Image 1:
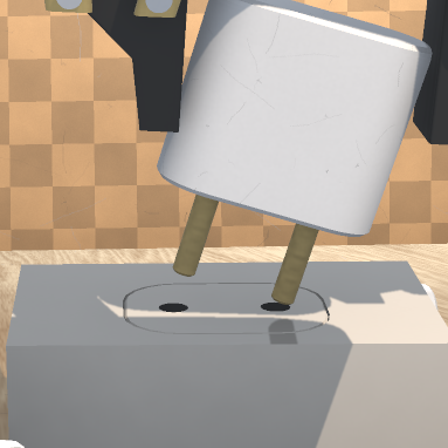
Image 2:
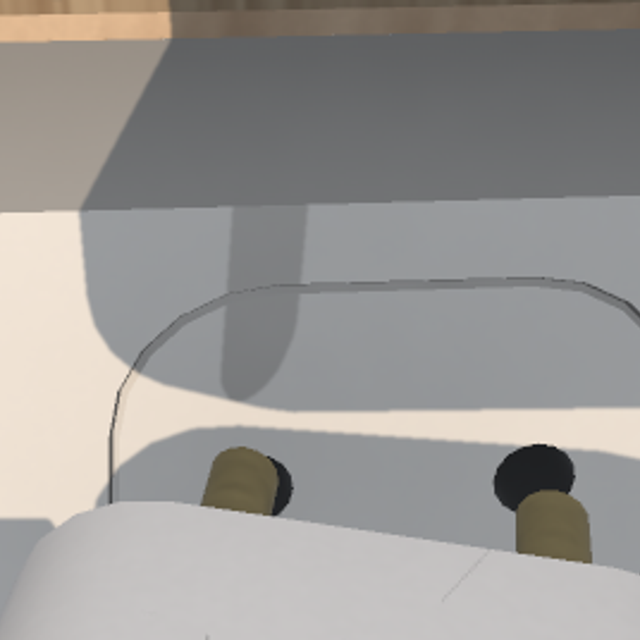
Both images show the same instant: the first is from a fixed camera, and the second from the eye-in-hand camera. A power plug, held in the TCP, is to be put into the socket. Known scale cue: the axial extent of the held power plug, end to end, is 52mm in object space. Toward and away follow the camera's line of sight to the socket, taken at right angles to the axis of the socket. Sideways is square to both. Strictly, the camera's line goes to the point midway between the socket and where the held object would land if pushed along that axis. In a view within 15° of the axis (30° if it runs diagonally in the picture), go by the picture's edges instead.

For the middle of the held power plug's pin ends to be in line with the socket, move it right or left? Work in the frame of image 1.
left
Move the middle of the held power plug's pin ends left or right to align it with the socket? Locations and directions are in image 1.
left
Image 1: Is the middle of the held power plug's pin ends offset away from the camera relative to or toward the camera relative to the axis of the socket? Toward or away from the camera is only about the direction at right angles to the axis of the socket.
toward
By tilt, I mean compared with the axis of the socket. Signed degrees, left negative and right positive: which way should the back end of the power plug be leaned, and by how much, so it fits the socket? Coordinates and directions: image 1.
-17°
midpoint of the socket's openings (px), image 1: (224, 307)
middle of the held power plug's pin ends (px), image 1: (232, 287)
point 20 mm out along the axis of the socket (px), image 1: (225, 203)
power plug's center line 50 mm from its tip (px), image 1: (319, 26)
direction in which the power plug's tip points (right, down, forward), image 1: [-0.27, 0.92, 0.28]
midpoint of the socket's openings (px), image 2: (393, 484)
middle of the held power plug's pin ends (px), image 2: (395, 493)
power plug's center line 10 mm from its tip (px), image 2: (384, 598)
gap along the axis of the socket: 4.8 mm
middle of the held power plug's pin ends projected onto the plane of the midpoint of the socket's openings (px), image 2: (377, 448)
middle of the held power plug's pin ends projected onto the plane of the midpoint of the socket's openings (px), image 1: (232, 312)
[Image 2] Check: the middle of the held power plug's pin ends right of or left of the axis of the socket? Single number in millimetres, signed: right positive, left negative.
-0.1
